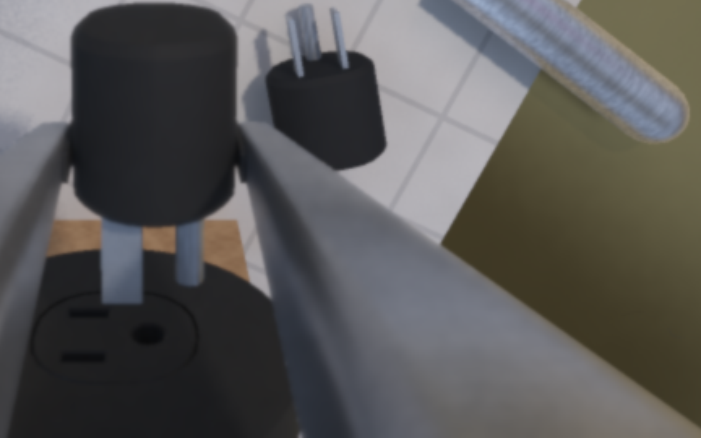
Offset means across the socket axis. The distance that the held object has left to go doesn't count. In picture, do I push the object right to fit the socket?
No
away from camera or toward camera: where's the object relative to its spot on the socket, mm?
toward camera, 6 mm
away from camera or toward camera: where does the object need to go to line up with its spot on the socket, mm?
away from camera, 6 mm
